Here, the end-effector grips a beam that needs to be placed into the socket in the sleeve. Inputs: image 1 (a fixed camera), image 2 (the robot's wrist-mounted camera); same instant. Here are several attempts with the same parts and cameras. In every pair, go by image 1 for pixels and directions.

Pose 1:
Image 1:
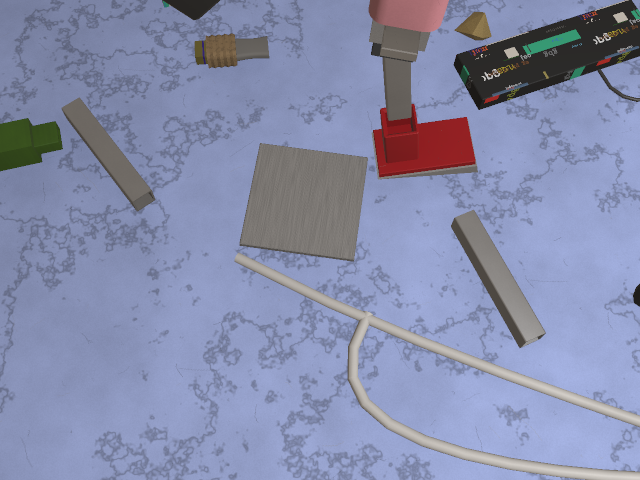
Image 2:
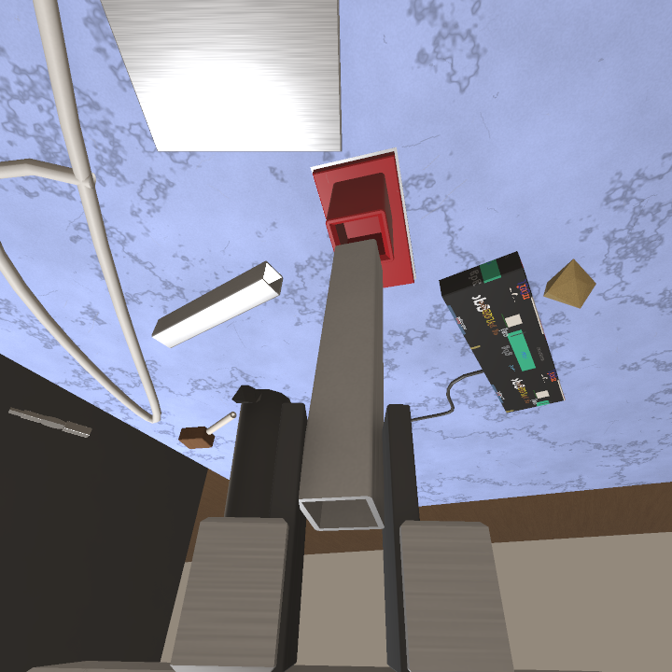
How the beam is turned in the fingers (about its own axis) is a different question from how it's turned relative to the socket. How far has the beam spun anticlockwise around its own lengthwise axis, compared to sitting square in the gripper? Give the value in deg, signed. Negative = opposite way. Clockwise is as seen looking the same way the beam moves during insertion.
14

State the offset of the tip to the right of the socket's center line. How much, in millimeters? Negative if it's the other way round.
-0.2

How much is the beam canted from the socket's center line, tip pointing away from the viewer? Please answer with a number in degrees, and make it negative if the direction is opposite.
0

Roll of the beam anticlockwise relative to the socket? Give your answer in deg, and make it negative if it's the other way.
0

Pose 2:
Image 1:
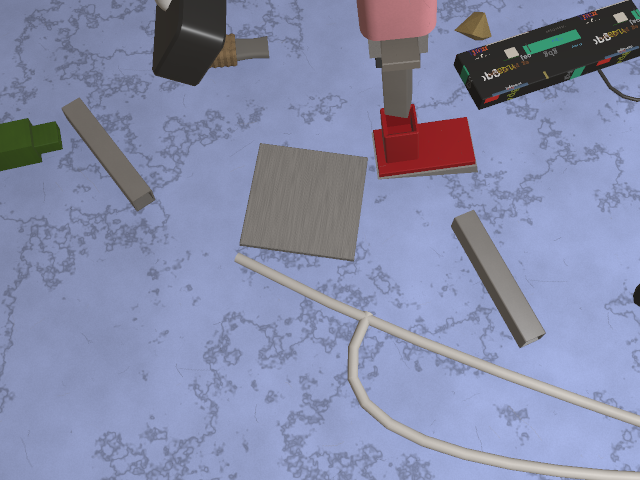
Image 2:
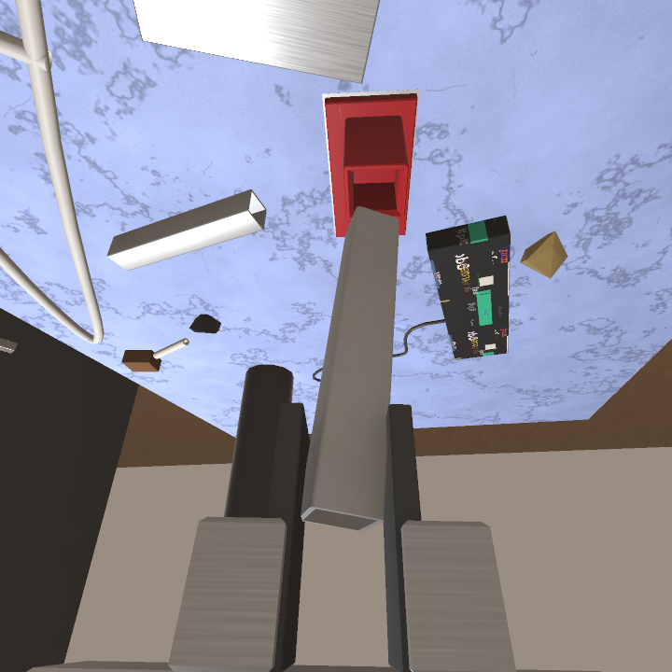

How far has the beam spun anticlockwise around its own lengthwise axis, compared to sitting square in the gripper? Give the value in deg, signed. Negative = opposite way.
-16

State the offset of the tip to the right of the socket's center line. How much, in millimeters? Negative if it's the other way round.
-0.2

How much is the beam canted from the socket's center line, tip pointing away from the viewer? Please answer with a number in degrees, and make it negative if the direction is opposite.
6

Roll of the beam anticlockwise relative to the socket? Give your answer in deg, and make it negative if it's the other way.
-19

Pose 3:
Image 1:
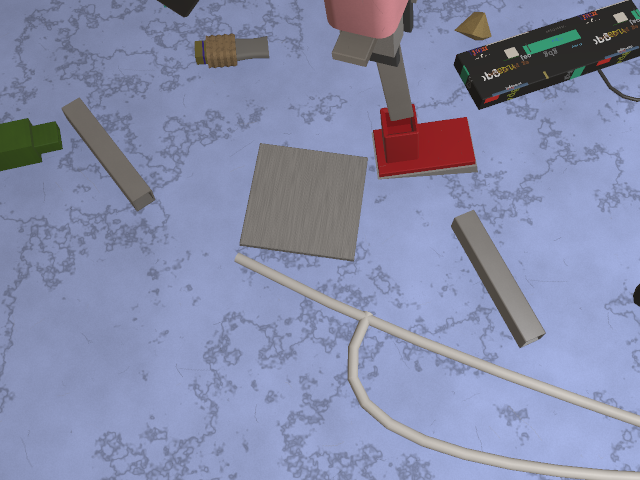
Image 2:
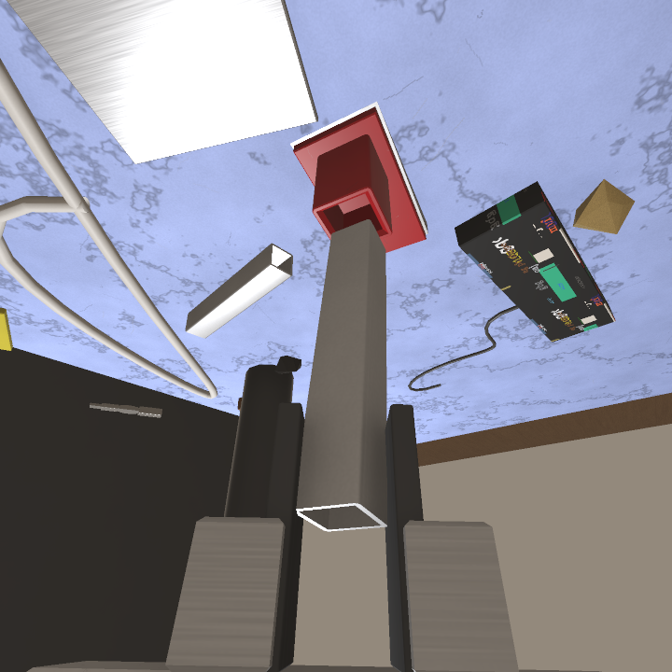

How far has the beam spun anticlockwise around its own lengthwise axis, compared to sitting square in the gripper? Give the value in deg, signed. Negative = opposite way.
27

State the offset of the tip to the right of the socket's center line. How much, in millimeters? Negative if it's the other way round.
1.1

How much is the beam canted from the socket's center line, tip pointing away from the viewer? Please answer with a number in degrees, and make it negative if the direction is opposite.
1

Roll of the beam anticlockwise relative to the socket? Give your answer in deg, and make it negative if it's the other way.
1

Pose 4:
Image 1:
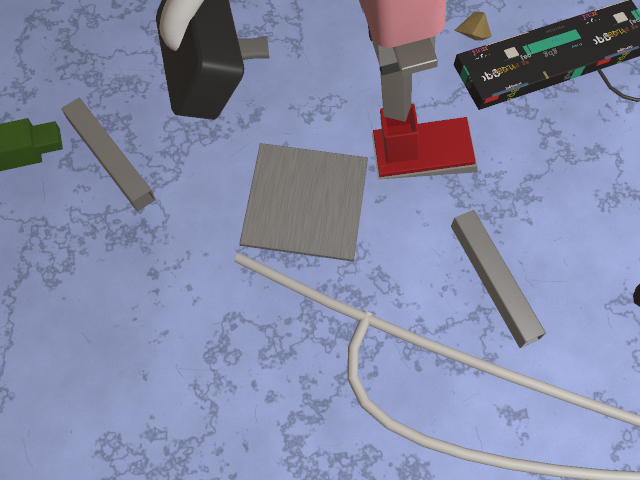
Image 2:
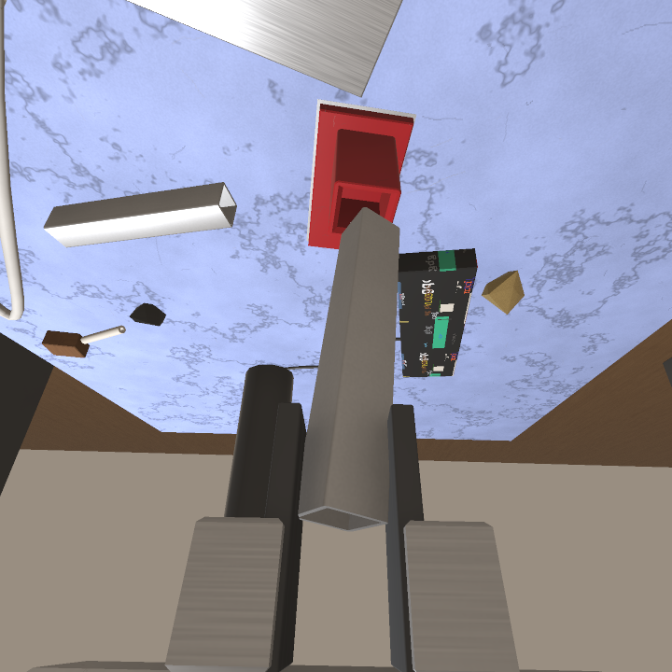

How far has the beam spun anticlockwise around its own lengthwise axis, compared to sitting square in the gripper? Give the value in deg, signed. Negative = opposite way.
-32

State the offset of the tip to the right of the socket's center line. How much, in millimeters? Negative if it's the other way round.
-0.8

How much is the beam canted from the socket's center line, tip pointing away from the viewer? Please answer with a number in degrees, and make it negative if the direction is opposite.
5

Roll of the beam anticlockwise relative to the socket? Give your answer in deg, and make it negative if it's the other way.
-24

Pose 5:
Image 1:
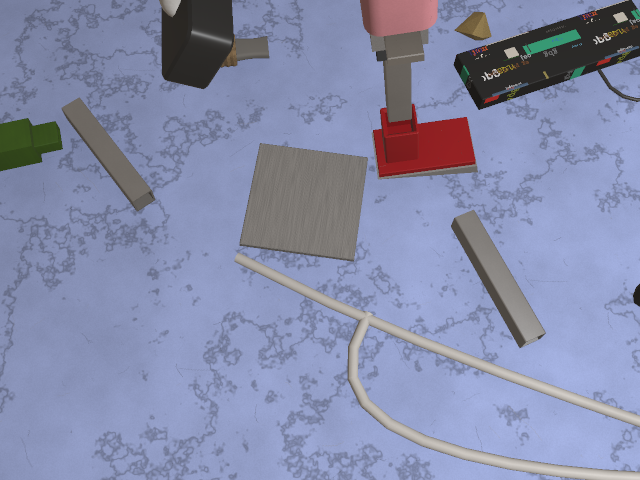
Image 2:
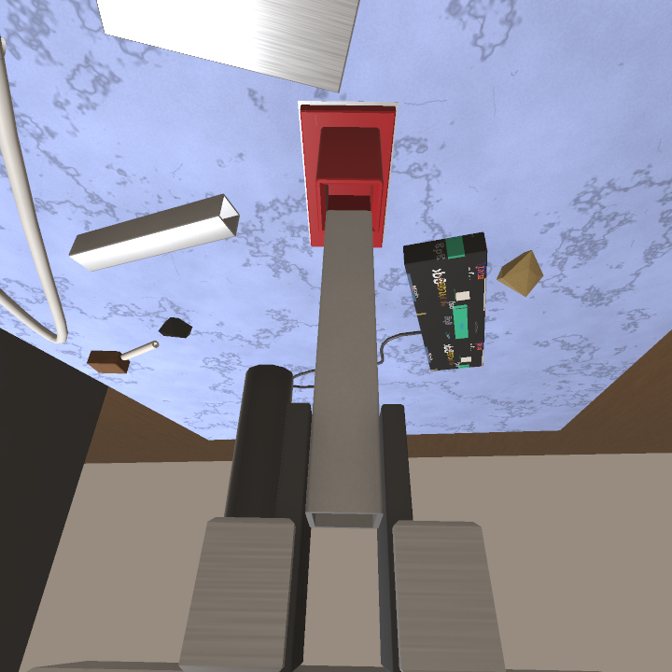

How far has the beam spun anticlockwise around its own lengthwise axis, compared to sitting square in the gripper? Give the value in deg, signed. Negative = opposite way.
0

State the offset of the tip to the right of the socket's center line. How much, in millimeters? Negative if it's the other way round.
0.0

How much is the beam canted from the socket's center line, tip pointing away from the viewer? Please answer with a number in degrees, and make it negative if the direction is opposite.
0

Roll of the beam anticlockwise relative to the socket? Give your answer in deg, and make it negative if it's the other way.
0
